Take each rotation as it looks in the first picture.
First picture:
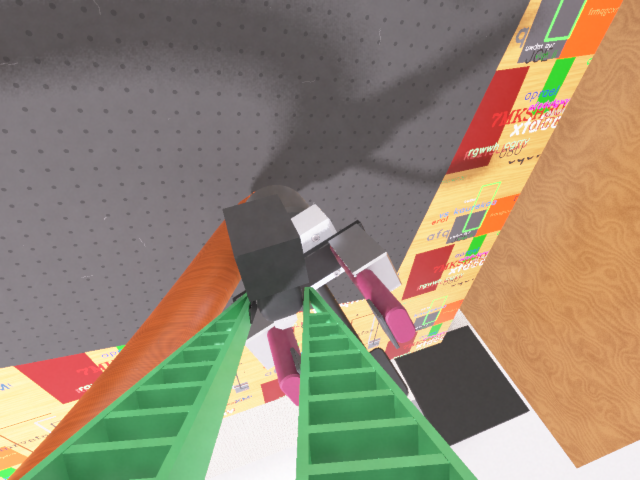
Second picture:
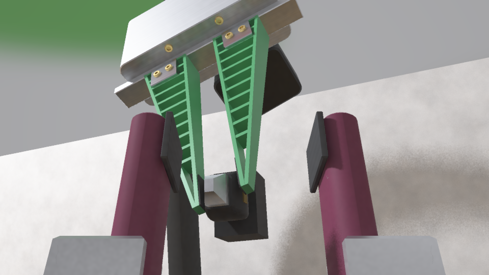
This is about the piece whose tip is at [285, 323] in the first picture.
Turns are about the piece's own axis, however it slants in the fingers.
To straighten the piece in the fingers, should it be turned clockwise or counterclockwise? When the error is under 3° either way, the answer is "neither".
clockwise
